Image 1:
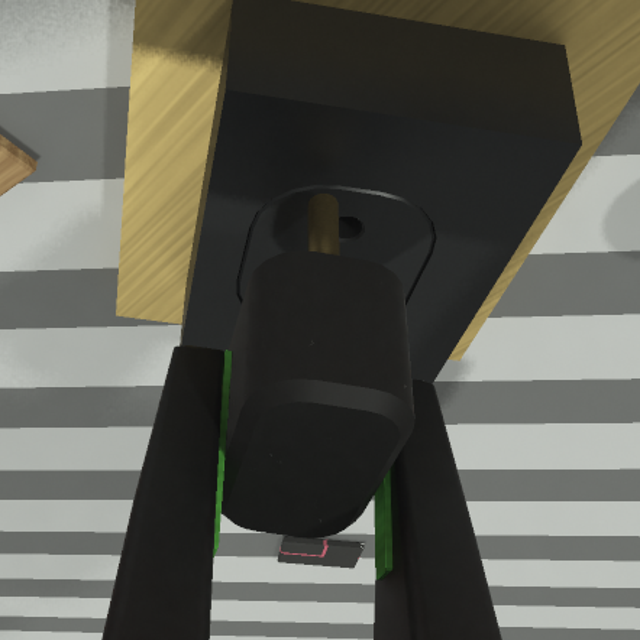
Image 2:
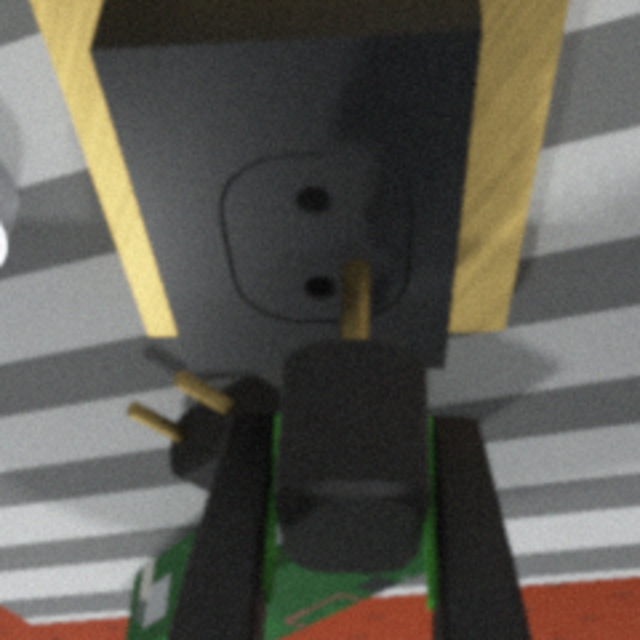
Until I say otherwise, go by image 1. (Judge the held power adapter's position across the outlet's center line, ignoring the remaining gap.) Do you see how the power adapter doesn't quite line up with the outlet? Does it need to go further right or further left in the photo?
It needs to go further right.
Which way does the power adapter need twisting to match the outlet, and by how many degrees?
Counterclockwise, 2°
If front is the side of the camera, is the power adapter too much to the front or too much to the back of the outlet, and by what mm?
Too much to the front, 9.5 mm.
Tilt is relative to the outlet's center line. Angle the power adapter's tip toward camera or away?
toward
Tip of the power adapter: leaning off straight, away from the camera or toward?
Away
